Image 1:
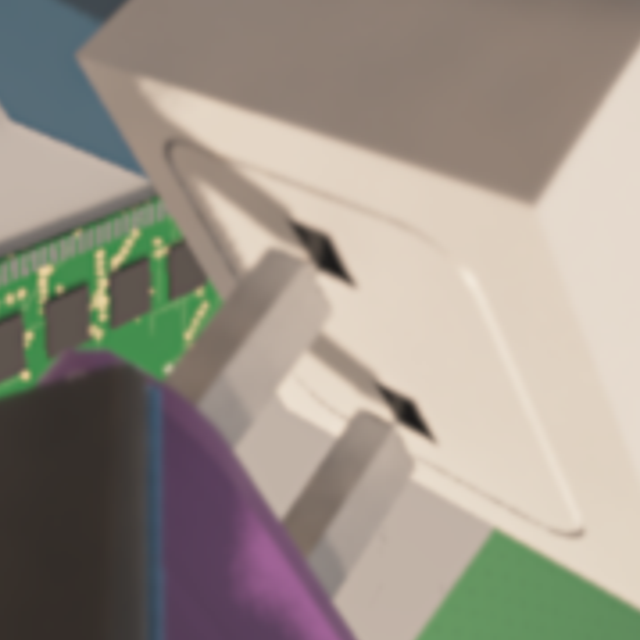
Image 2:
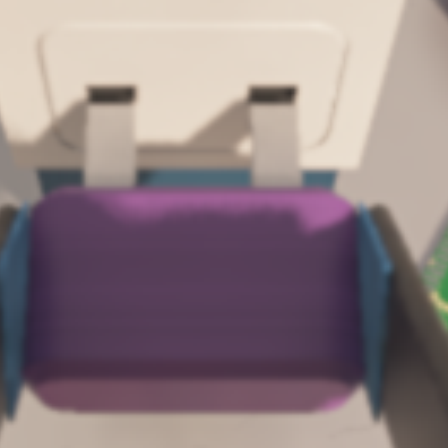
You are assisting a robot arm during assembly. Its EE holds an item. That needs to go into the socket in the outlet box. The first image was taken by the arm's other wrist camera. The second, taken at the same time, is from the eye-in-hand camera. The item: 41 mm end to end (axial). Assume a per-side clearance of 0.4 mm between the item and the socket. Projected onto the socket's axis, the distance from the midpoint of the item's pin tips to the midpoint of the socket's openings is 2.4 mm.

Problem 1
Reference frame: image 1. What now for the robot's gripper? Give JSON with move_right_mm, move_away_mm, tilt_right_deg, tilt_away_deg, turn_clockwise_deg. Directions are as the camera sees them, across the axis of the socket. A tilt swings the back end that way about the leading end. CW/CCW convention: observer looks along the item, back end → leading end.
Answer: {"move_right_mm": 0.1, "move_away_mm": -0.2, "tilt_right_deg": 0, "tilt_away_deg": 0, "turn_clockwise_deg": 0}
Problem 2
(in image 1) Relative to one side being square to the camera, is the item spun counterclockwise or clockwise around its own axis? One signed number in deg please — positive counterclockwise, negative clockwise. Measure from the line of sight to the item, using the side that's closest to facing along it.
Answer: 35
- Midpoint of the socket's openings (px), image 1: (366, 336)
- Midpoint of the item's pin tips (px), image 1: (349, 358)
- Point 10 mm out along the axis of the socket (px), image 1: (298, 433)
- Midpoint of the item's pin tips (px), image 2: (193, 109)
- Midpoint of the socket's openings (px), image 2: (192, 94)
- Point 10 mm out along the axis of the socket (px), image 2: (192, 158)
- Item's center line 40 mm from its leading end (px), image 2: (193, 390)
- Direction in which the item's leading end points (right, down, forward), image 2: [0.00, -0.92, 0.39]
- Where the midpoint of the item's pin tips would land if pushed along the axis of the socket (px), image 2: (193, 95)
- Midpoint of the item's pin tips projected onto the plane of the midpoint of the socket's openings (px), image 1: (364, 336)
